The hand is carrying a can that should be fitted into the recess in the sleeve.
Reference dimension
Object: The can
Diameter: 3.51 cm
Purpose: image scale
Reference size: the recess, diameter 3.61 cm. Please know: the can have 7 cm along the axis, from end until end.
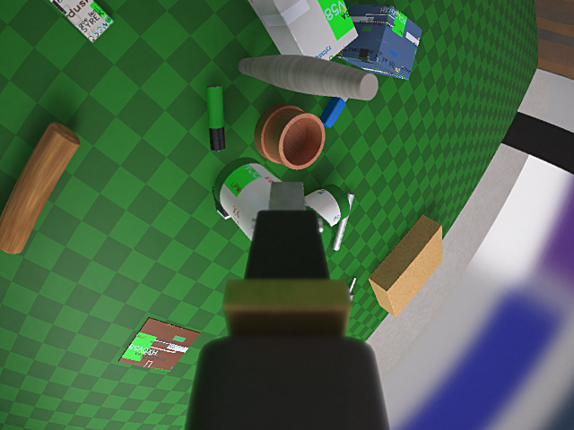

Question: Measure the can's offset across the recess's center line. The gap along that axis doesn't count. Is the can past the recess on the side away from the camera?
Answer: No

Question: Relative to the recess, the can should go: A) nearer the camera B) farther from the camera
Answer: B

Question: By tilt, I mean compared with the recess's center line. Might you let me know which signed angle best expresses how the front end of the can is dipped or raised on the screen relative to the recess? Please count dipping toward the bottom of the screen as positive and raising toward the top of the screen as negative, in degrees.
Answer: -7°

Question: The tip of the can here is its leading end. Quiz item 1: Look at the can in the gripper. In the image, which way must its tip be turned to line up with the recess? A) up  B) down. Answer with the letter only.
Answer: B

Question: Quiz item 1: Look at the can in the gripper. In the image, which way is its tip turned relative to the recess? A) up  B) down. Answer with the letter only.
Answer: A

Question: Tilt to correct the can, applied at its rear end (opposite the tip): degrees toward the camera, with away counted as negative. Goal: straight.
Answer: 6°

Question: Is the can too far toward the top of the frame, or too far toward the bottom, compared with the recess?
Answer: Too far toward the bottom

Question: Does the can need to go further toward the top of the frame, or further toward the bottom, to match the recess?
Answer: Further toward the top
